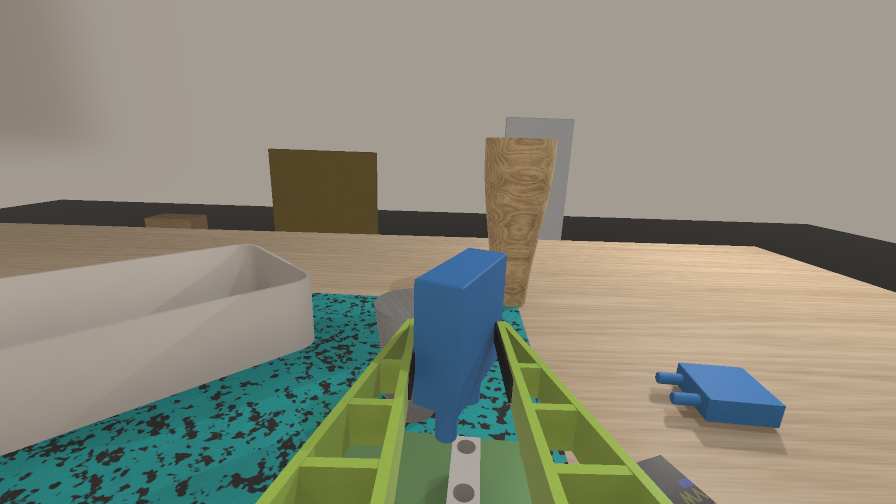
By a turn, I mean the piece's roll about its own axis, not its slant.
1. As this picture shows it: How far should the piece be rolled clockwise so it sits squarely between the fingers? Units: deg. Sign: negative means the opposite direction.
-25.2

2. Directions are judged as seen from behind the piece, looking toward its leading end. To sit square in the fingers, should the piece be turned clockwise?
No
